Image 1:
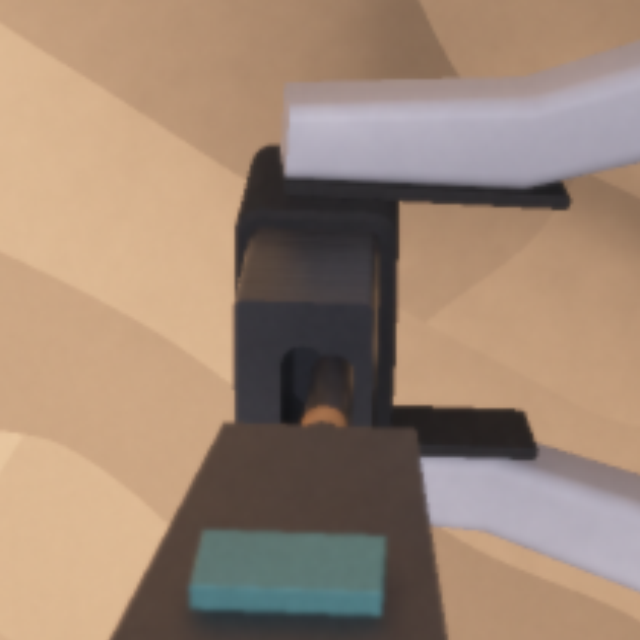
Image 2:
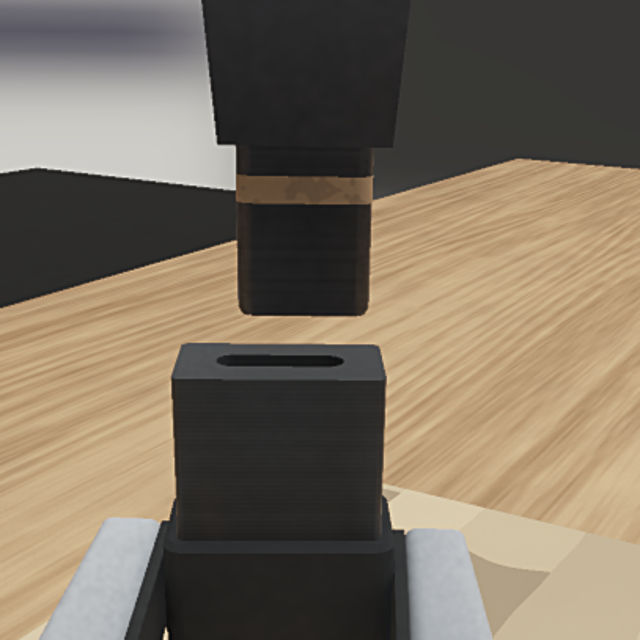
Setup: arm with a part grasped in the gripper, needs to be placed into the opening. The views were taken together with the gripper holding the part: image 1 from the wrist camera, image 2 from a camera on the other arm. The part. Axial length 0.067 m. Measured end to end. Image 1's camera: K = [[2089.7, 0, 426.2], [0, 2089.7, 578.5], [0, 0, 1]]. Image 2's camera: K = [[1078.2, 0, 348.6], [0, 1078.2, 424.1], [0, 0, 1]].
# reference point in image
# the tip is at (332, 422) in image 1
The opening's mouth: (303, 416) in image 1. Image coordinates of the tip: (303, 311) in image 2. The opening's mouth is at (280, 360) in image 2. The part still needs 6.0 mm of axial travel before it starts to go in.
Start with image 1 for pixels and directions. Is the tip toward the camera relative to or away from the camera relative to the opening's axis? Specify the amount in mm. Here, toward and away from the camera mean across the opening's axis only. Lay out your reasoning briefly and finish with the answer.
Image 1: tip at (332, 422), opening at (303, 416)
Image 2: tip at (303, 311), opening at (280, 360)
Let g be the gap along the axis, d the offset away from image 1's camera, and s the offset to the right in image 1
s ≈ 2.5 mm
In image 1 it looks 0.1 mm out along the axis: 0.43 g + 0.9 d - 0.01 s = 0.1
In image 2 it looks 4.8 mm out along the axis: 0.95 g + 0.04 d - 0.31 s = 4.8
Solving: g = 6.0 mm, d = -2.7 mm
Answer: toward, 2.7 mm
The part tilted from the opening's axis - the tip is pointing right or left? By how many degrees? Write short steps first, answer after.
Tip at (332, 422)
30 mm back along its center line: (307, 603)
If it were straight, that would be at (311, 603)
The difference has a component of 4.8 px left
At about 14.14 px/mm, that's 4.8 / 14.14 = 0.3 mm
Its back end leans asin(0.3 / 30) = 1° that way, so its tip points right
Answer: right, 1 degree
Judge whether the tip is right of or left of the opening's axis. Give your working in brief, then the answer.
Tip at (332, 422), opening at (303, 416)
Gap along the axis ≈ 6.0 mm
Pushed straight in, it lands at (335, 393)
Its miss has a component of 29.2 px right
Scale that way ≈ 11.64 px/mm
Offset = 29.2 / 11.64 = 2.5 mm
Answer: right
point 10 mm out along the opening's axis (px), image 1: (295, 468)
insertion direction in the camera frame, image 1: [0.01, -0.49, 0.87]
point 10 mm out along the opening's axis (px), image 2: (280, 264)
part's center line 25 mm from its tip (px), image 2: (305, 42)
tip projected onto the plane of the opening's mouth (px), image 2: (303, 369)
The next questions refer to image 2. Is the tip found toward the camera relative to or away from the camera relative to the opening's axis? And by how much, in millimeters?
toward, 2.8 mm
